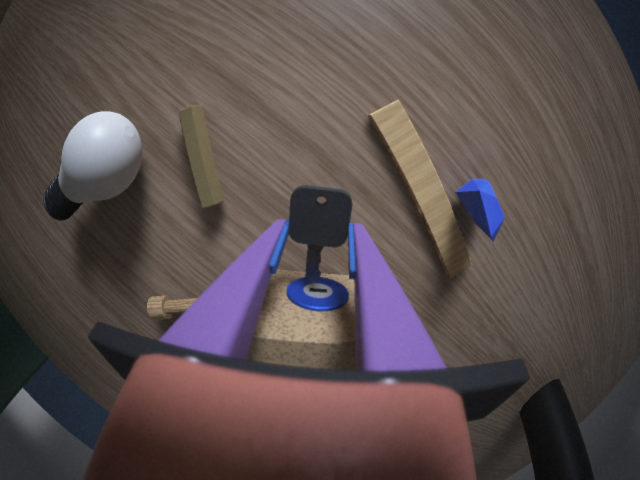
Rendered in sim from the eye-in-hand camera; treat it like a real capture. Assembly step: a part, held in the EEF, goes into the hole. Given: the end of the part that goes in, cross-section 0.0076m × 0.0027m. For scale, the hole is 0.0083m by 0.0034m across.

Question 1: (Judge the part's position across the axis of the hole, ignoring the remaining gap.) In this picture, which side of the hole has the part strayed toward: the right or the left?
It has strayed toward the left.

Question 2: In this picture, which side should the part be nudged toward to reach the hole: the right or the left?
It should be nudged toward the right.

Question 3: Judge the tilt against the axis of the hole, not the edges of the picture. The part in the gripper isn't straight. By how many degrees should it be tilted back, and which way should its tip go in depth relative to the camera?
9.5°, tip toward the camera

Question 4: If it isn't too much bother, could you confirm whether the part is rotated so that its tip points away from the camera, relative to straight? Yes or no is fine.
Yes

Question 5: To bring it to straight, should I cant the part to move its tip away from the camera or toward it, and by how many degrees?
Tip toward the camera, 9.5°
